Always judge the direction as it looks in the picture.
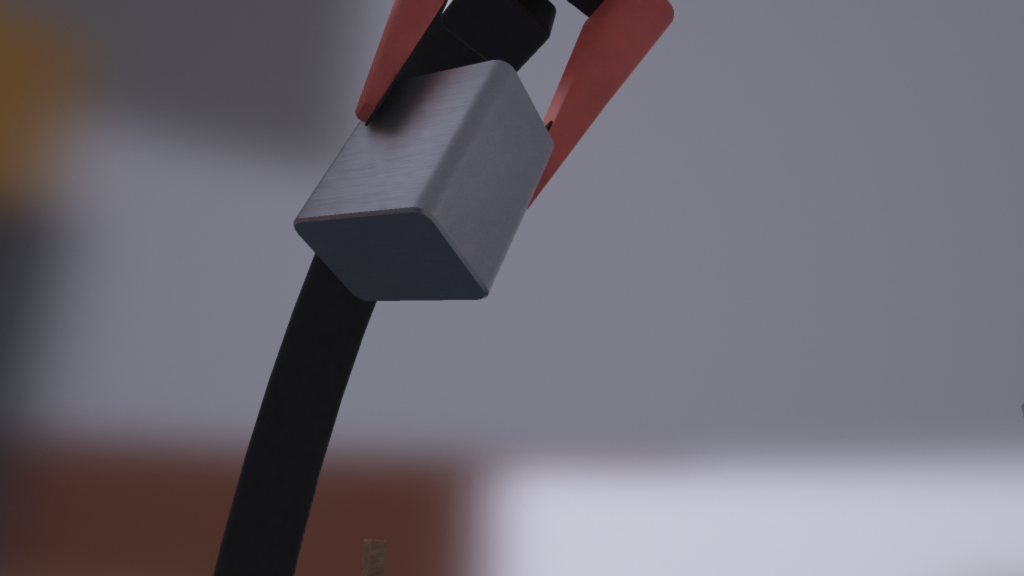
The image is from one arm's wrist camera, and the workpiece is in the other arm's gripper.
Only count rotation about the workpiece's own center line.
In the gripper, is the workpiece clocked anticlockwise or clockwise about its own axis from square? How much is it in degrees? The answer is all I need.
Clockwise, 31 deg
